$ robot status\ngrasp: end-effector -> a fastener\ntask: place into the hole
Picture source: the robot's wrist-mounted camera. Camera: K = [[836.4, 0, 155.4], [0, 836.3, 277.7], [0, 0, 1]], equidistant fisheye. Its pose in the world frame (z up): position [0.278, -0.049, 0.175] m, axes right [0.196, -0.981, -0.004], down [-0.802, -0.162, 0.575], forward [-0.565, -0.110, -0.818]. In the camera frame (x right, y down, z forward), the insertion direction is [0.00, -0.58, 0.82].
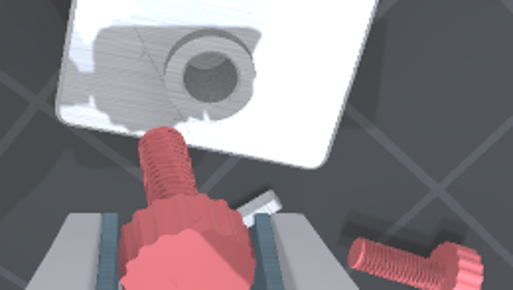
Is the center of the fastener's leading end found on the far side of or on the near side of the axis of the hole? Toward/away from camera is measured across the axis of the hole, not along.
far side
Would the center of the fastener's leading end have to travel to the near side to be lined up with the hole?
yes
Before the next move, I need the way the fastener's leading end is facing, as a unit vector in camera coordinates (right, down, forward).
[-0.12, -0.71, 0.69]
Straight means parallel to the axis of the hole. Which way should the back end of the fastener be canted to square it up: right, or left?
It should be canted left.
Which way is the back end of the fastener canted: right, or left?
It's canted right.
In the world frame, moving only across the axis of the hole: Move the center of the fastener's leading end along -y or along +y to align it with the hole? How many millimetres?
-y, 6.1 mm
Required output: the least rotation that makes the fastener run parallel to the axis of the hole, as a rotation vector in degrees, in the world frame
[-9, 9, 0]
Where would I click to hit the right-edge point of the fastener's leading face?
[184, 141]
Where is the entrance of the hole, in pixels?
[210, 79]
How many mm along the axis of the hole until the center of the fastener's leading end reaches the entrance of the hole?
5.4 mm
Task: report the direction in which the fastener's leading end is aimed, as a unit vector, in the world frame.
[0.16, 0.16, -0.98]
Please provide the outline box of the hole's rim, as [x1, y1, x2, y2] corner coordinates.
[183, 54, 237, 104]
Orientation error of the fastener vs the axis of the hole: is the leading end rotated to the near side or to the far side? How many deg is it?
near side, 11.2°
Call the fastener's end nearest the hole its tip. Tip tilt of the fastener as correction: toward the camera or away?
As correction, the tip should be tilted 11.2° away from the camera.
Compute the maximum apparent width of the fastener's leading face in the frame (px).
46 px
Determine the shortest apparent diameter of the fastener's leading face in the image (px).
37 px
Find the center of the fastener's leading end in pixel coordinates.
[161, 144]
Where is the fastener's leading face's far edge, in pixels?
[162, 162]
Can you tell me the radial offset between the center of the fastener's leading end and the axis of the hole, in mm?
12.5 mm
